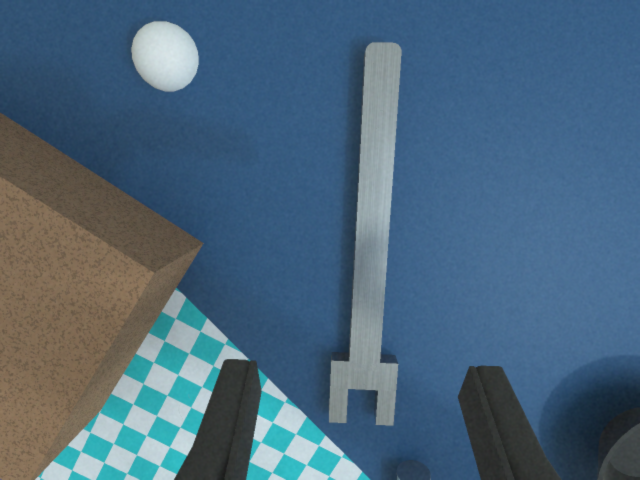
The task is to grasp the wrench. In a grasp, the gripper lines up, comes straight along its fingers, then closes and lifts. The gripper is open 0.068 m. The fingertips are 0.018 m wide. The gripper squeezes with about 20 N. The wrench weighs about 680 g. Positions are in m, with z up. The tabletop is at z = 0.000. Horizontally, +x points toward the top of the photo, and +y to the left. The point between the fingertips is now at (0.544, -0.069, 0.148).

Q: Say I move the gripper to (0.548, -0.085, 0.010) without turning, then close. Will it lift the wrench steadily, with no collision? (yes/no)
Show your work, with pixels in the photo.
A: Open fingertips: (320, 261) and (418, 262)
Their height above the table: 0.010 m
Way in: clear.
The fingers overlap it by 0.008 m from their tips.
Width at the pads: 0.022 m
Once gripped, the pads press on it head-on.
Weight: about 680 g
Center of mass: (369, 267)
The pads can hold that.
Answer: yes
